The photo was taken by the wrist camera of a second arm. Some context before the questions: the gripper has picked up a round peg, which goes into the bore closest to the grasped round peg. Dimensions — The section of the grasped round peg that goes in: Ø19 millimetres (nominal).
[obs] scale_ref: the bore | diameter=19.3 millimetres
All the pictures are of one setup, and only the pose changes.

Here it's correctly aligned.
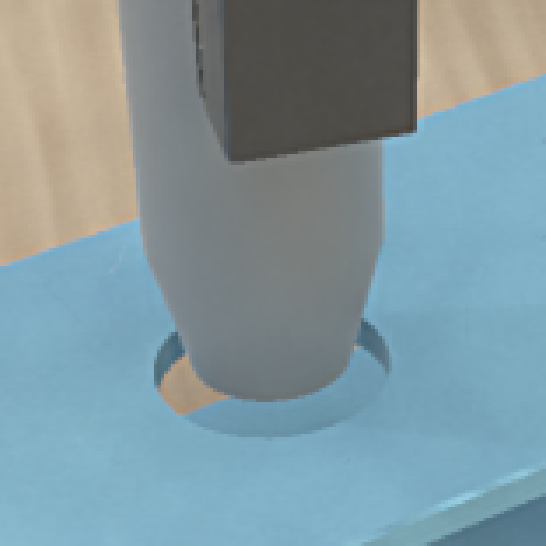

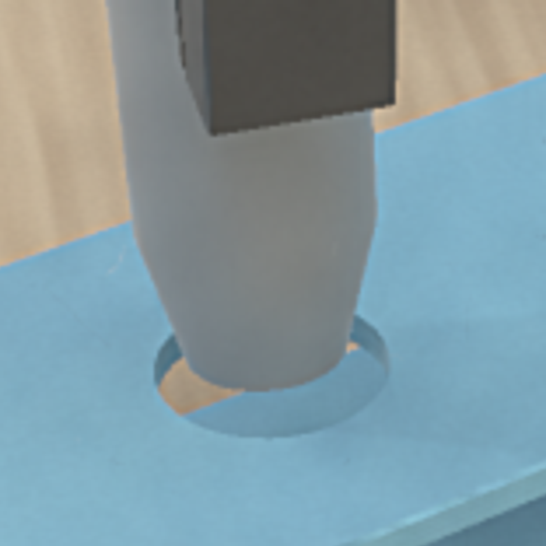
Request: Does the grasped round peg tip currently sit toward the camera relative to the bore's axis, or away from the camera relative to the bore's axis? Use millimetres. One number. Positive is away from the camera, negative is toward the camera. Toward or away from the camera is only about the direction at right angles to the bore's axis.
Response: -1.8

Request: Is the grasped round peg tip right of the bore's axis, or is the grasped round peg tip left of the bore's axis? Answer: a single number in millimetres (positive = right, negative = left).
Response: -0.4
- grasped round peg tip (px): (265, 347)
